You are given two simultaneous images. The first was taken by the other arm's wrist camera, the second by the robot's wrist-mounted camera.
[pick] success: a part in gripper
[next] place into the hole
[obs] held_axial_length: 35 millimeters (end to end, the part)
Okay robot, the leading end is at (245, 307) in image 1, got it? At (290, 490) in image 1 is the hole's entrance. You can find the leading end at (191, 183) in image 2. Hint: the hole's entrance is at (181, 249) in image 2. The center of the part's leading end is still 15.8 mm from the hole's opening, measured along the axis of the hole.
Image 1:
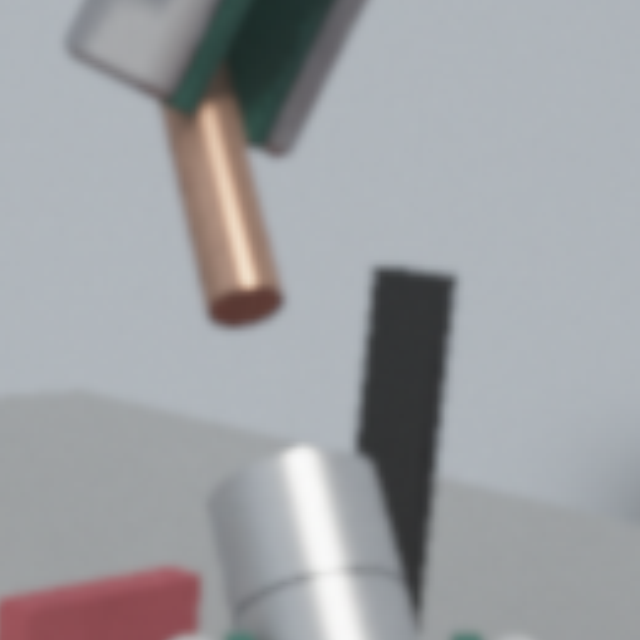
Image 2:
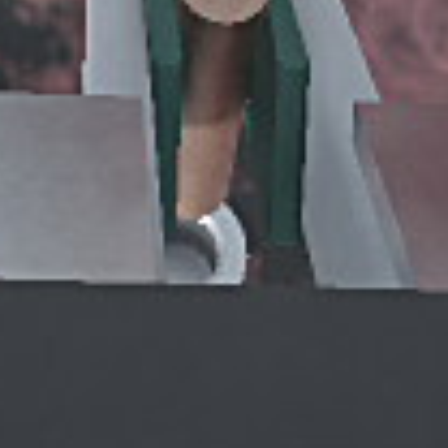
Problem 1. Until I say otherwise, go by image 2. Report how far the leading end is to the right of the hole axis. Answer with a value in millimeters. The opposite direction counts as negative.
-0.1

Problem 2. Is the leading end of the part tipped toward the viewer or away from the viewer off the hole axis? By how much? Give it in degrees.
away, 0.1°
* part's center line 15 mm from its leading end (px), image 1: (208, 153)
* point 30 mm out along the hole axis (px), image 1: (211, 161)
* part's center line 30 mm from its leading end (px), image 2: (218, 17)
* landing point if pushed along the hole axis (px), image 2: (180, 249)
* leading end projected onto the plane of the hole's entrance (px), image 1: (289, 490)
